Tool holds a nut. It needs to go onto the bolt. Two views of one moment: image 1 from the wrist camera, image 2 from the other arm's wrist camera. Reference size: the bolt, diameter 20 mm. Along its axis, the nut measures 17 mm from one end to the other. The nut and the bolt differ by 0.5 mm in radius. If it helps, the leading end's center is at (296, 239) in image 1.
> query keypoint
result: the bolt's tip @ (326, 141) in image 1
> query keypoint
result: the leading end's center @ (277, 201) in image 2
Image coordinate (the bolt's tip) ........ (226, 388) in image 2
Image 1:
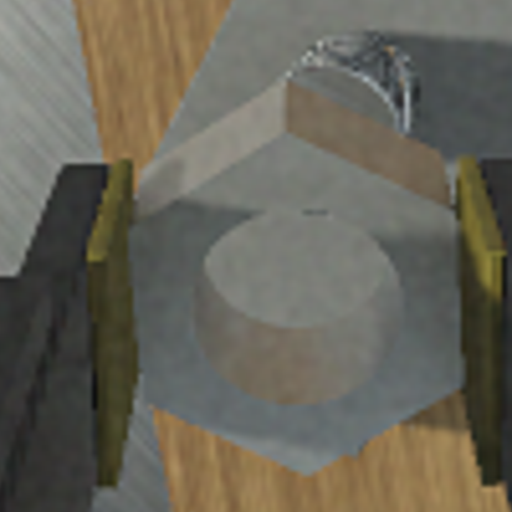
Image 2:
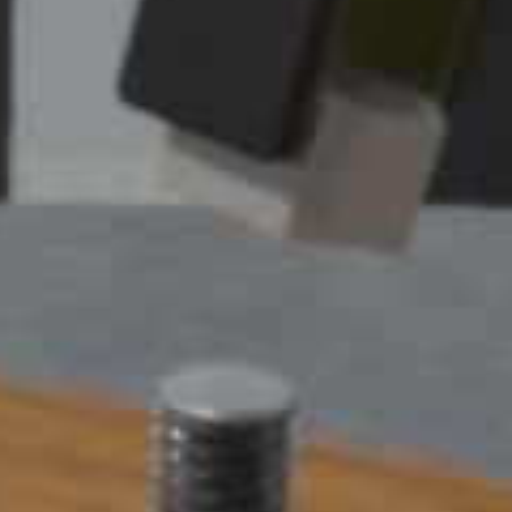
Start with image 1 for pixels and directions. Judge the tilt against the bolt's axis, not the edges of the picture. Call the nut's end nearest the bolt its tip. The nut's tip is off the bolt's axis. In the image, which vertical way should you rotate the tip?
Down
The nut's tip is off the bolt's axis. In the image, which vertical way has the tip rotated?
Up
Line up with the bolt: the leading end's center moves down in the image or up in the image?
Up
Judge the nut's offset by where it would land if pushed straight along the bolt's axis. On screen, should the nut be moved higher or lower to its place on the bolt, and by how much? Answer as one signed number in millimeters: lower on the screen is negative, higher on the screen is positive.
+7 mm
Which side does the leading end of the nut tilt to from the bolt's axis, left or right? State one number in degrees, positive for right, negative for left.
-7
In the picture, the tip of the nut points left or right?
left
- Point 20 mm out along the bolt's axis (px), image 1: (310, 169)
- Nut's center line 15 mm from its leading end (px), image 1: (296, 300)
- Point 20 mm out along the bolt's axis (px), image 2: (234, 244)
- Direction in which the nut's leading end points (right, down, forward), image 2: [-0.27, 0.91, 0.31]
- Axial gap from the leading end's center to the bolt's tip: 27 mm
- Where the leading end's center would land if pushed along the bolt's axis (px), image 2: (264, 400)
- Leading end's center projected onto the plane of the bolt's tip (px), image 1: (320, 192)
